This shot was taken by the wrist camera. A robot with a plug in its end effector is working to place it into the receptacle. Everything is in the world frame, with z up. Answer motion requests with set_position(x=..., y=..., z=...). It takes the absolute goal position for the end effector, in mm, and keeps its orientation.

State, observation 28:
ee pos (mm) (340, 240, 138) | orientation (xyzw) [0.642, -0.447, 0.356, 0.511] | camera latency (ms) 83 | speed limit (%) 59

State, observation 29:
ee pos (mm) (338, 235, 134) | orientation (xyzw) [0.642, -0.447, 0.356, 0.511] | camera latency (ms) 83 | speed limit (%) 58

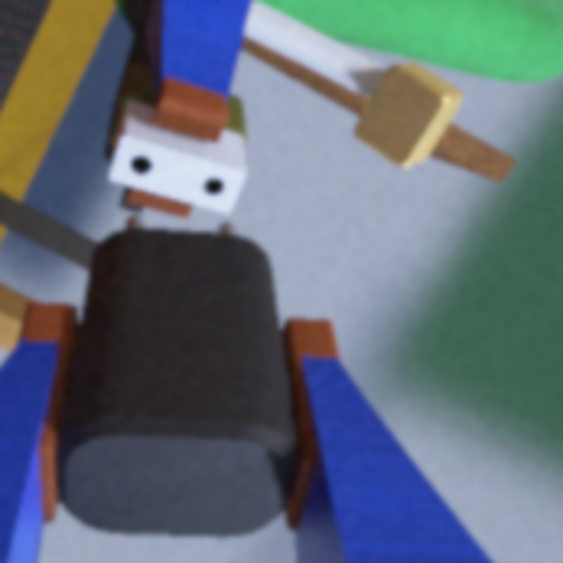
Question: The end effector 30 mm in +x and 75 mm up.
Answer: set_position(x=368, y=235, z=209)
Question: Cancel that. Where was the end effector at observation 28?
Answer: (340, 240, 138)
